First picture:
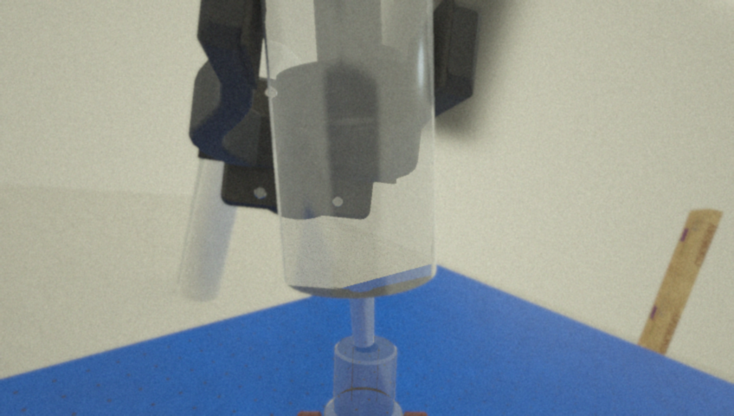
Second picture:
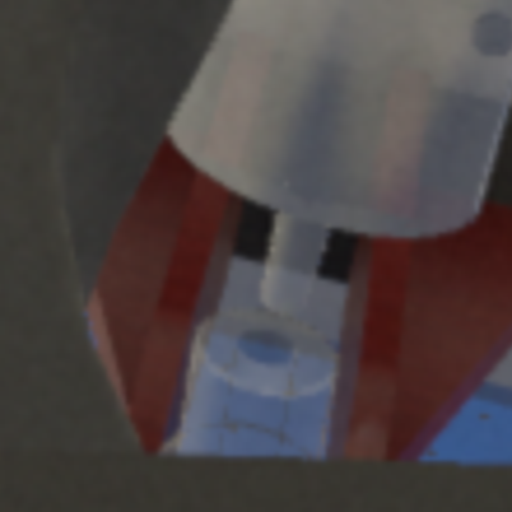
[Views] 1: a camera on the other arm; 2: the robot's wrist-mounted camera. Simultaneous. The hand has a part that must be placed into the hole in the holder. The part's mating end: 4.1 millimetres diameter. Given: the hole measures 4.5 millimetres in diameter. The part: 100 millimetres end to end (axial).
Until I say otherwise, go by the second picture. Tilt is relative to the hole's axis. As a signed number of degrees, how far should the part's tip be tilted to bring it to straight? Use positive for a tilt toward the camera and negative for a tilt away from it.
-4.5°

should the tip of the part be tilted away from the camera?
yes

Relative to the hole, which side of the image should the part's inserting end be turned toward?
Right

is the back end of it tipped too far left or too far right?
right

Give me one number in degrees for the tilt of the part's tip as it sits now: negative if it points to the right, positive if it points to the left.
+4.7°

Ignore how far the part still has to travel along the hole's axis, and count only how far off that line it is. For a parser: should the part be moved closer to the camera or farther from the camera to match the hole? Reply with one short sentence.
It should be moved closer to the camera.
